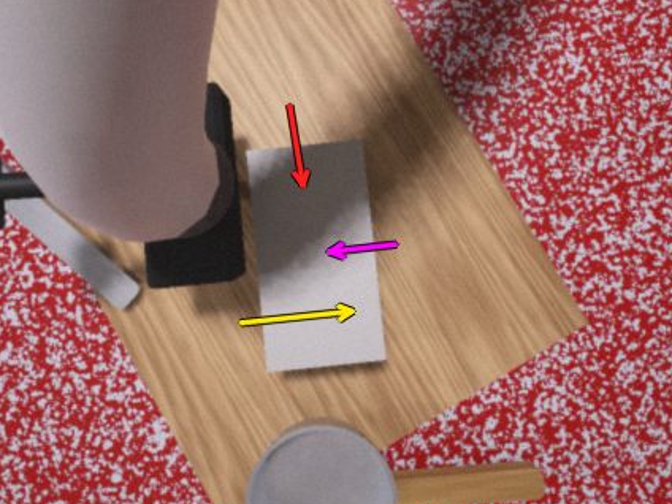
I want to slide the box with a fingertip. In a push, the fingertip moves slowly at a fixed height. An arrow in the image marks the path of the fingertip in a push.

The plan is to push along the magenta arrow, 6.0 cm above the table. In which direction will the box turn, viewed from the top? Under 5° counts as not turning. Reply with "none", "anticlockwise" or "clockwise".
none
